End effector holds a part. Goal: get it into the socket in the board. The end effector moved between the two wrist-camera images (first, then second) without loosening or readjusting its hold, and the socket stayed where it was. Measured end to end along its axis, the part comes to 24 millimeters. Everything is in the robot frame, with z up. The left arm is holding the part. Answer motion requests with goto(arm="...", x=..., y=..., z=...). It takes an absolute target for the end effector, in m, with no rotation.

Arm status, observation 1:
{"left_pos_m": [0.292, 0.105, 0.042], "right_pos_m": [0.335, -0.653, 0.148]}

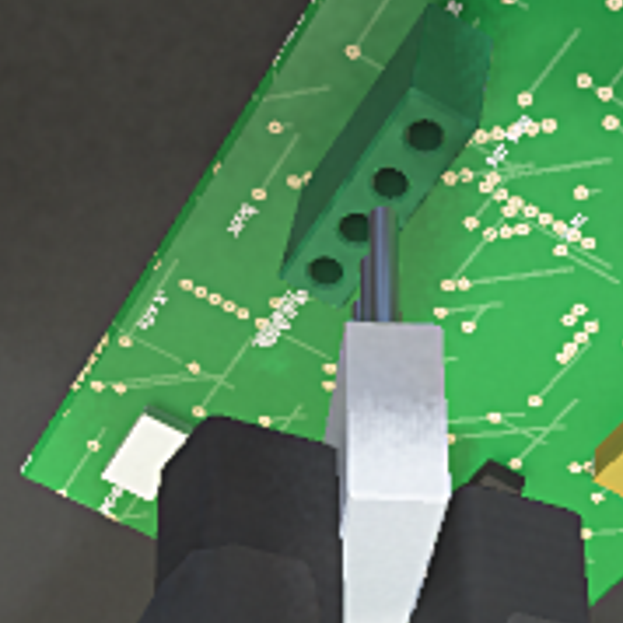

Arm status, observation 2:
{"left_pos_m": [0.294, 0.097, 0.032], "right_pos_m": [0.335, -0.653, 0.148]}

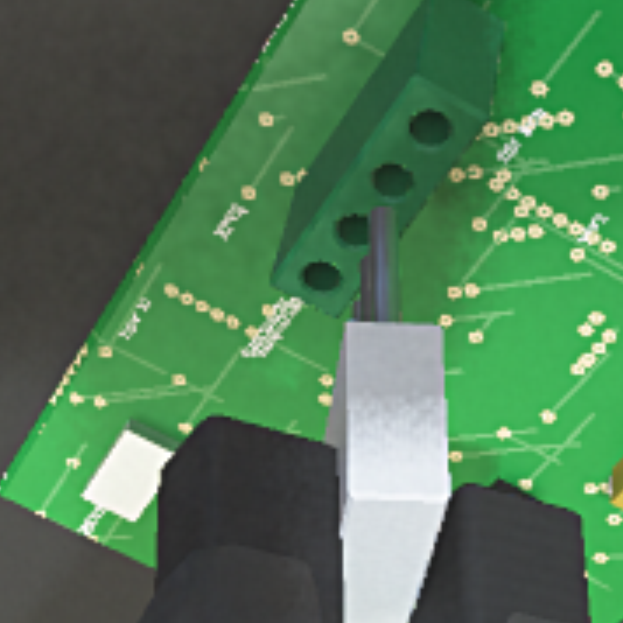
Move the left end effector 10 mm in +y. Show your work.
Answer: Now at [0.294, 0.097, 0.032]
Move by [0.000, 0.010, 0.000]
x: 0.294 + 0.000 = 0.294
y: 0.097 + 0.010 = 0.107
z: 0.032 + 0.000 = 0.032
Answer: goto(arm="left", x=0.294, y=0.107, z=0.032)
